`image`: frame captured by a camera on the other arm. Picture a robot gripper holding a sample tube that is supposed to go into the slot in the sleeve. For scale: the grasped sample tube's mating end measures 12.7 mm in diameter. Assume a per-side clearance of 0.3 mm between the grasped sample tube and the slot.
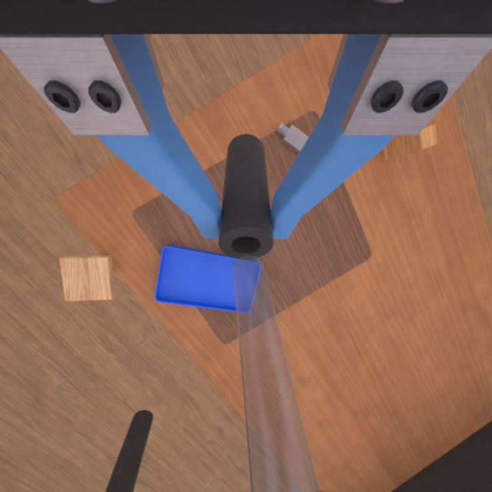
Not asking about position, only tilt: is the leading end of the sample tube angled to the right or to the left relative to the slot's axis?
left
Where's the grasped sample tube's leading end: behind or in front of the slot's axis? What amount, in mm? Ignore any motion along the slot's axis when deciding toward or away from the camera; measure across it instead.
behind, 1.7 mm
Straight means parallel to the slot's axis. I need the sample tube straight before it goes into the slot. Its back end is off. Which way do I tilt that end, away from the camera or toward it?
Away from the camera.
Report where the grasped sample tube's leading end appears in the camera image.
[248, 265]
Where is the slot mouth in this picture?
[246, 245]
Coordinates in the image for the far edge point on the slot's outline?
[246, 253]
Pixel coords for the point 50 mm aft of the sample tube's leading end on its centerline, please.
[273, 421]
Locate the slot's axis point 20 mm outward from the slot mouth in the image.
[246, 288]
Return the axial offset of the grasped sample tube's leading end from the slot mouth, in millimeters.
9.0 mm
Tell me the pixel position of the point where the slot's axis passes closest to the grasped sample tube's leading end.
[246, 263]
